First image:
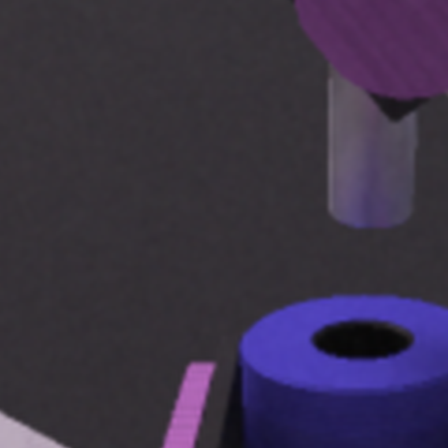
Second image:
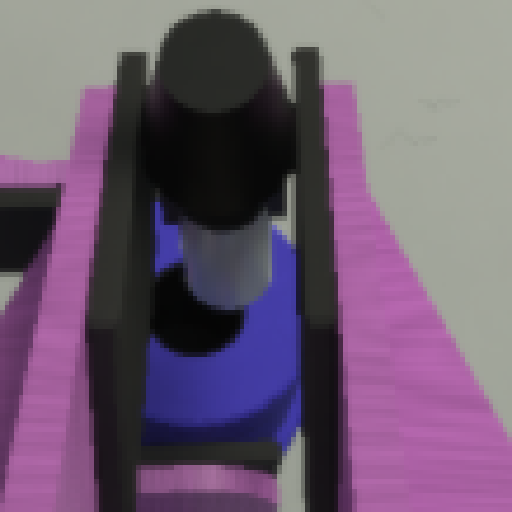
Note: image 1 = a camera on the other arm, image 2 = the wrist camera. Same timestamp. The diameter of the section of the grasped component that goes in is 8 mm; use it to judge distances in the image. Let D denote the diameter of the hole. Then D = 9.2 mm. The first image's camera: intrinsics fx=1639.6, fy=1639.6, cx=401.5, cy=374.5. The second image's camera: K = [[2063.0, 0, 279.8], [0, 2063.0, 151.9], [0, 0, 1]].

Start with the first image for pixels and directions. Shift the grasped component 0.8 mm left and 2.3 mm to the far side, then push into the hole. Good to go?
Not yet. That move goes the wrong way. Swing the grasped component's rear end 6° to the far side, pivoting on its tip. Move the grasped component 0.8 mm left and 2.3 mm to the near side. Then push it straight in.
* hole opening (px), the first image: (362, 339)
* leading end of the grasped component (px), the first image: (370, 211)
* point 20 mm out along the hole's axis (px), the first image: (360, 137)
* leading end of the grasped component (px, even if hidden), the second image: (229, 268)
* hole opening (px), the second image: (194, 307)
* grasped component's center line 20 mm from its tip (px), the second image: (223, 187)
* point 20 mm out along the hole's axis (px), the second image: (208, 227)
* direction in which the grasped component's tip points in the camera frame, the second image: [0.00, 0.38, 0.92]
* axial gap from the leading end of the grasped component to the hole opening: 12.2 mm
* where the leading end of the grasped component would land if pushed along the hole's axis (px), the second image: (219, 314)
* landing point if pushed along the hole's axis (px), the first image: (371, 329)
